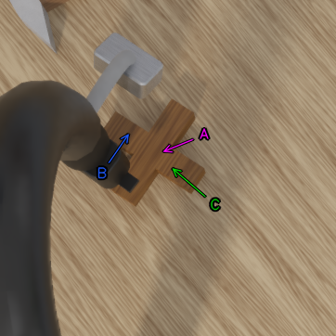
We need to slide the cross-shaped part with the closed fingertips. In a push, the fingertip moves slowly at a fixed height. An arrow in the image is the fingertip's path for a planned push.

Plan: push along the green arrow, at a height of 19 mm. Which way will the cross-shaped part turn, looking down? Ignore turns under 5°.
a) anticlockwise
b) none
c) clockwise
b
